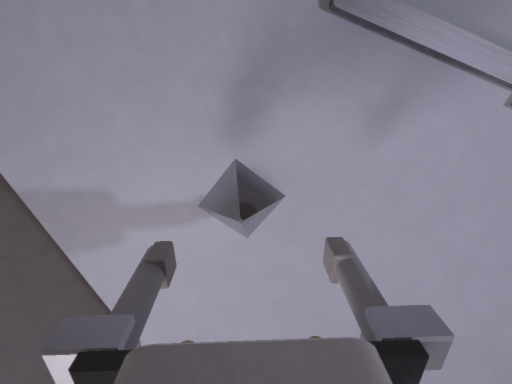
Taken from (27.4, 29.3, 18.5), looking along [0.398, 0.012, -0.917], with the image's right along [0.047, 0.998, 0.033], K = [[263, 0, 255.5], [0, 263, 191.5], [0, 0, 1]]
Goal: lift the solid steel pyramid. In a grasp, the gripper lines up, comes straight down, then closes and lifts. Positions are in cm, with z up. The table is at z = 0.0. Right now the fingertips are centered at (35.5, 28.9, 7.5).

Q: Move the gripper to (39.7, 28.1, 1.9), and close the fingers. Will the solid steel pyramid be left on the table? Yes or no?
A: Yes
